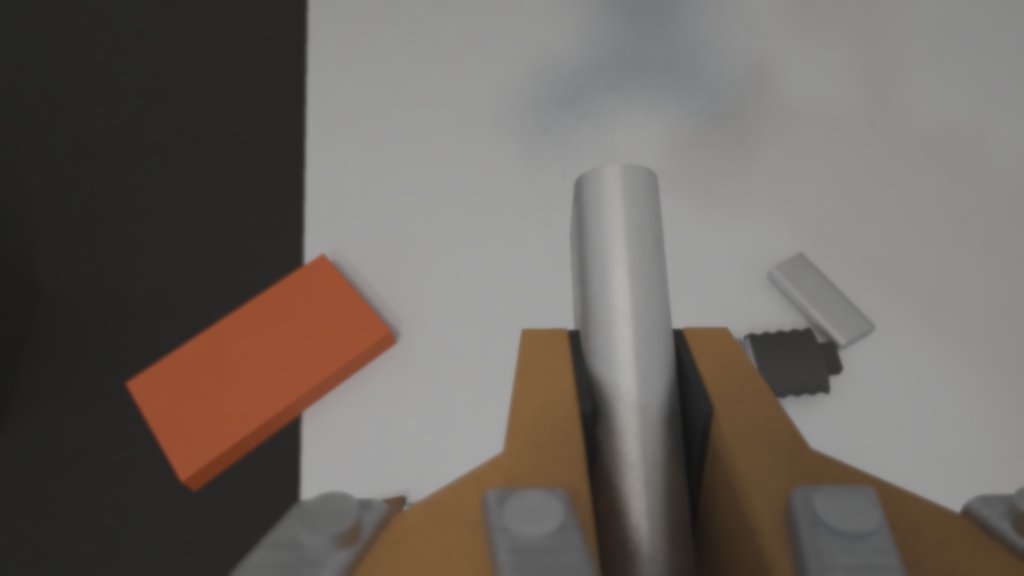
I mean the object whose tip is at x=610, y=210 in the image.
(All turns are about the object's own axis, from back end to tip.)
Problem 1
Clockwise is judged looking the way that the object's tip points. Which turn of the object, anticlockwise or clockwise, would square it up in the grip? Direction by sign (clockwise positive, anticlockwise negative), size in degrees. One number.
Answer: 2
